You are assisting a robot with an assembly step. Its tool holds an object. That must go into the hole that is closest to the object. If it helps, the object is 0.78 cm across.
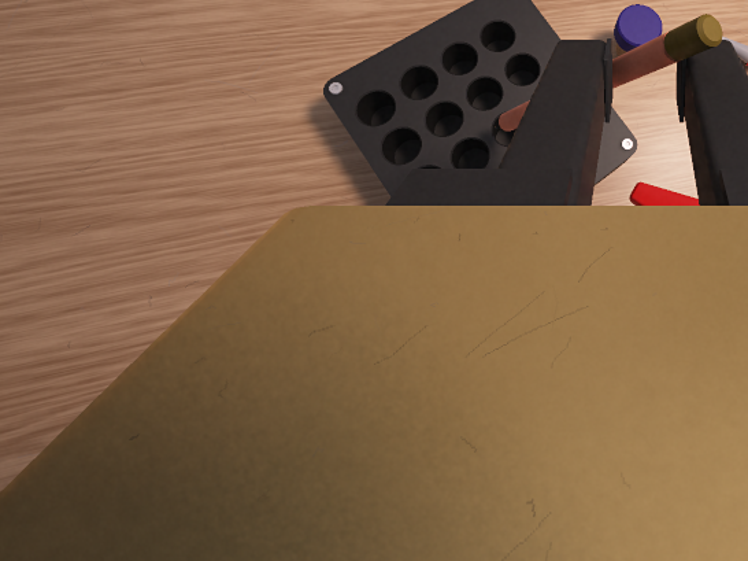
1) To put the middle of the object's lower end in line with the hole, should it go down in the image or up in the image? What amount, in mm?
Up, 1.2 mm
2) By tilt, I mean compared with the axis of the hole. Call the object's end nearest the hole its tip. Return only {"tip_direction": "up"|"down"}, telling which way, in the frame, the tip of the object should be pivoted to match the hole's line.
{"tip_direction": "down"}
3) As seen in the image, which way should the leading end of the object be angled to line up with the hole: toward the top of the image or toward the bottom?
bottom
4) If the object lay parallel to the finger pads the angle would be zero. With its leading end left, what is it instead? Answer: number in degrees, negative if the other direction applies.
34.6
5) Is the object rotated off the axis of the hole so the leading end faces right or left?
Left
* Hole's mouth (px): (510, 128)
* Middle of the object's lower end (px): (495, 127)
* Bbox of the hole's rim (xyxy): [492, 112, 527, 145]
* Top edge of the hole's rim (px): (511, 112)
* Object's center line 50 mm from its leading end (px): (543, 105)
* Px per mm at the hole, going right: 2.3
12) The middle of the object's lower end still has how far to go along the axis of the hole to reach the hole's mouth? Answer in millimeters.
Can't tell exactly when looking along the axis: probably 4 to 30 mm. A side view would settle it.
